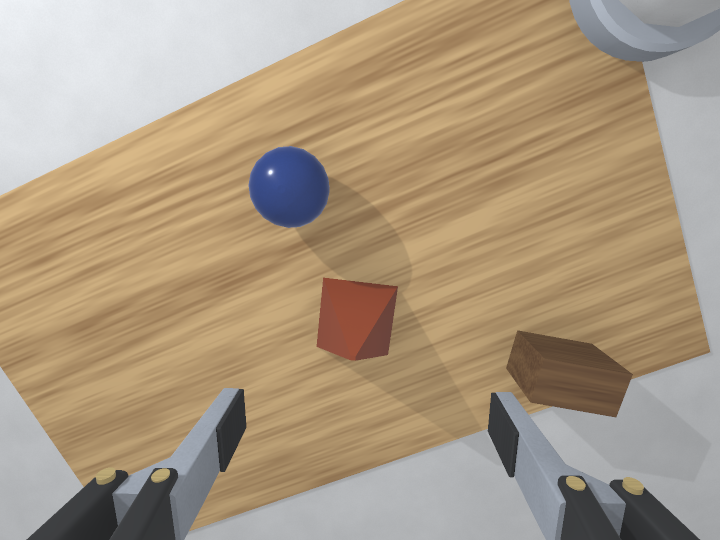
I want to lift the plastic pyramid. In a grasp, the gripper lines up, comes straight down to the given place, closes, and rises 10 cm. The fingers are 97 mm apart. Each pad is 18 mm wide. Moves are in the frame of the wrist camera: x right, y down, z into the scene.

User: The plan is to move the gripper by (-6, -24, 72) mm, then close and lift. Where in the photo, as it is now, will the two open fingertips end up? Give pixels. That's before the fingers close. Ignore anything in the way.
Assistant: (270, 323) and (436, 325)

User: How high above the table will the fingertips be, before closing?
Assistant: 32 mm

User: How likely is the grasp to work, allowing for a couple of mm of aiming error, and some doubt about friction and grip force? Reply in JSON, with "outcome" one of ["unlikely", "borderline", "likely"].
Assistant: {"outcome": "likely"}
